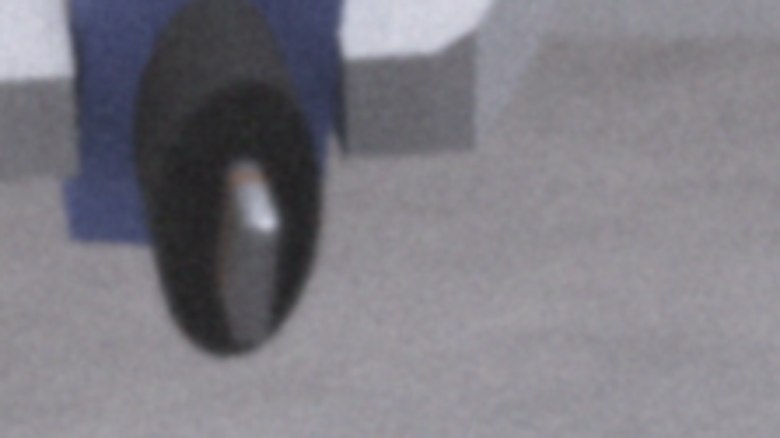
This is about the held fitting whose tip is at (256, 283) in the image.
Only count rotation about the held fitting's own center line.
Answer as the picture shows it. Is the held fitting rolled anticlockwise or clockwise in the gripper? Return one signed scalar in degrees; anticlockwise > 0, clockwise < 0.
-8
